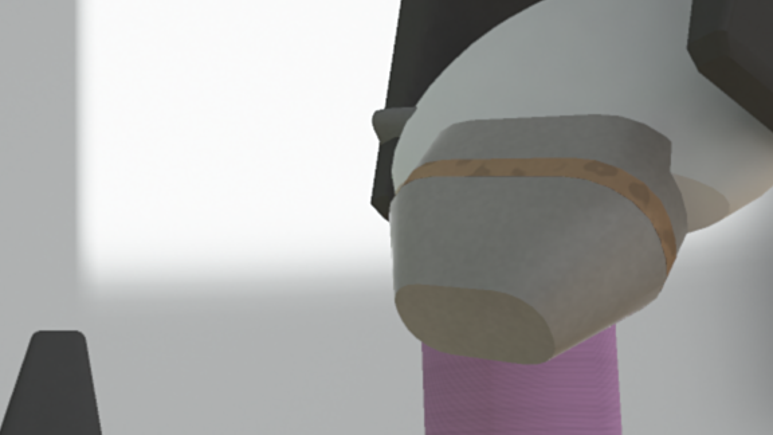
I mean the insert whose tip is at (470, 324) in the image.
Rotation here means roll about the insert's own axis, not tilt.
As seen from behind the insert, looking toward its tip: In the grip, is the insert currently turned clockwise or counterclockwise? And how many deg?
25° counterclockwise
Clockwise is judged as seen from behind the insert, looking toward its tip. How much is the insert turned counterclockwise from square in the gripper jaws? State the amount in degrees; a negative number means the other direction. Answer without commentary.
25
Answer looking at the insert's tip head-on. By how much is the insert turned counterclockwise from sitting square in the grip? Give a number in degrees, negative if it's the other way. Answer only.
-25
